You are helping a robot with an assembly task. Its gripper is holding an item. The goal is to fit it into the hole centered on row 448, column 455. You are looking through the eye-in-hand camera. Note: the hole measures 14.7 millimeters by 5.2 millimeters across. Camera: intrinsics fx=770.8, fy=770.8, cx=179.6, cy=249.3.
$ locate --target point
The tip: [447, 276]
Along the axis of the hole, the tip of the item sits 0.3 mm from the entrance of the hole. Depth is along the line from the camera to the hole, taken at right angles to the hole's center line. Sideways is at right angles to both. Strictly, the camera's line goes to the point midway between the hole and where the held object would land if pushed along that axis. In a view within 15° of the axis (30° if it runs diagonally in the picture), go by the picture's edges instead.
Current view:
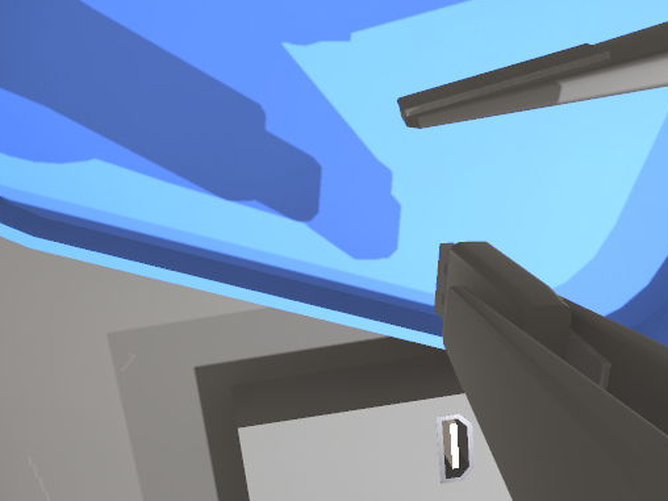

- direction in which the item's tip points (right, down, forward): [-0.04, -0.31, 0.95]
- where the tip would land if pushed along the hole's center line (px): [447, 275]

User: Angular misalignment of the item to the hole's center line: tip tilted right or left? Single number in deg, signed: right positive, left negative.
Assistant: -2

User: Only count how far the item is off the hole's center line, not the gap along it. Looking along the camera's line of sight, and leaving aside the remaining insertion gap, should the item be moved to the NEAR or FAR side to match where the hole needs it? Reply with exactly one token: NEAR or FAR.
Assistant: FAR

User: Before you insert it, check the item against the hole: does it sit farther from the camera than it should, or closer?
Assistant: Closer

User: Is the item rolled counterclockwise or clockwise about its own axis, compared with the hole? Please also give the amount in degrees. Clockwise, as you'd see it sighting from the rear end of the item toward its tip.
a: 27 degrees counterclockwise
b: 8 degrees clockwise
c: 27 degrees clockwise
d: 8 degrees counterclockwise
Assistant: b

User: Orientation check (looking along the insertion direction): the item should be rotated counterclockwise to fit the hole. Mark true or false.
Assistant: True
